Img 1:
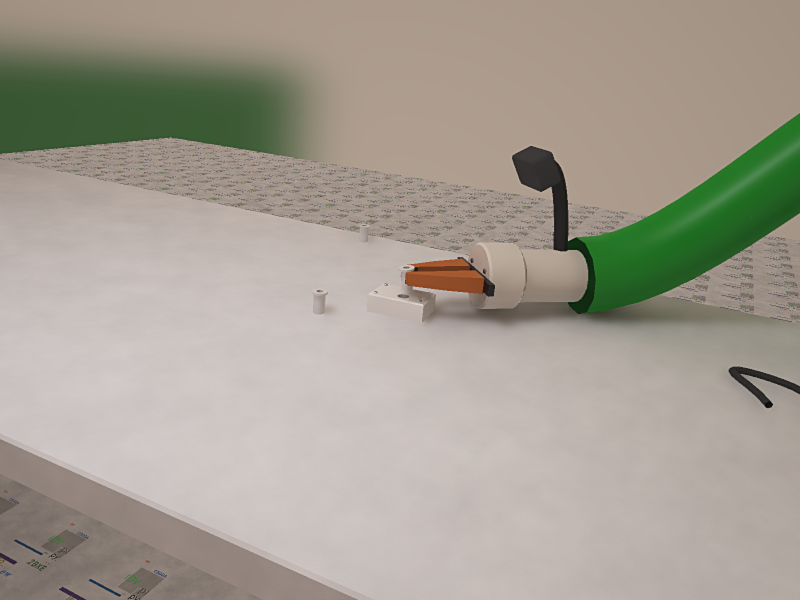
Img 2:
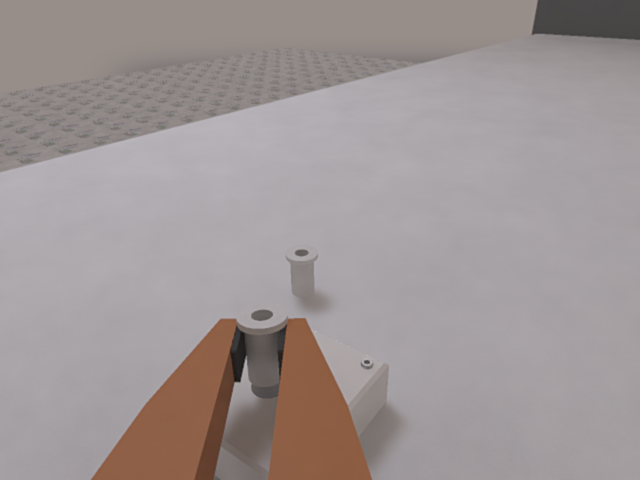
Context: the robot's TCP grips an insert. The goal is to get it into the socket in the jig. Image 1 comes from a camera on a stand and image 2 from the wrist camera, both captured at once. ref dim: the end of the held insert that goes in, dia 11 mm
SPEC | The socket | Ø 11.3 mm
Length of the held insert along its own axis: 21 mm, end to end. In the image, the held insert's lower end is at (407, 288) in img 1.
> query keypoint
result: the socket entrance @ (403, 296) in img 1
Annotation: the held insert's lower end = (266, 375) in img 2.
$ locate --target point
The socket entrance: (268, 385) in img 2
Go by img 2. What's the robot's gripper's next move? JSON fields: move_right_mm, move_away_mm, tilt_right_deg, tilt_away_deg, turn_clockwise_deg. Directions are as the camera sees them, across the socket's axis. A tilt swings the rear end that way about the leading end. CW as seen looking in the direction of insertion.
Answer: {"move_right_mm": 0.4, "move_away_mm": 3.4, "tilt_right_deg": -1, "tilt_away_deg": -8, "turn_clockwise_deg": 0}

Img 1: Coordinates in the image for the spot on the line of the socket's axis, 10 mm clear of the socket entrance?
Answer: (404, 286)

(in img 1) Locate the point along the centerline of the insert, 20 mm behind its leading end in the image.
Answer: (406, 268)

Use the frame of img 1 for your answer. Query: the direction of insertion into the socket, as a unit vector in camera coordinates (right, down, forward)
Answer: [-0.08, 0.94, 0.34]

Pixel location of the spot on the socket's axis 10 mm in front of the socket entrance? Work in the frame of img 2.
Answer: (266, 361)

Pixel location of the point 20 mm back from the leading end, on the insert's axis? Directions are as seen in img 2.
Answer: (262, 318)

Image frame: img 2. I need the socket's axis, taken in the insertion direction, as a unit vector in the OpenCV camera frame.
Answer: [0.01, 0.88, 0.48]

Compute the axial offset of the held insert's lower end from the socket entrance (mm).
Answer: 8 mm

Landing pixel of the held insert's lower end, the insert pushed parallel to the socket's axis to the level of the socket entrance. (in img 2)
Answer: (268, 393)

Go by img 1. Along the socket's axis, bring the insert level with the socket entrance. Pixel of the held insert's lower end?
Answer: (406, 296)
